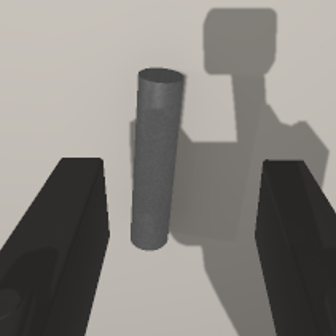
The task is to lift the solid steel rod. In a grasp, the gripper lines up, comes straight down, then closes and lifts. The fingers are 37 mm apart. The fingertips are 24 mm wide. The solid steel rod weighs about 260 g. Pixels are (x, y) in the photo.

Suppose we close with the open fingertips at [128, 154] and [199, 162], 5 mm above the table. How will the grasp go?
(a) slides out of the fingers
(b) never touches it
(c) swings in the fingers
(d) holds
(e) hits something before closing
d
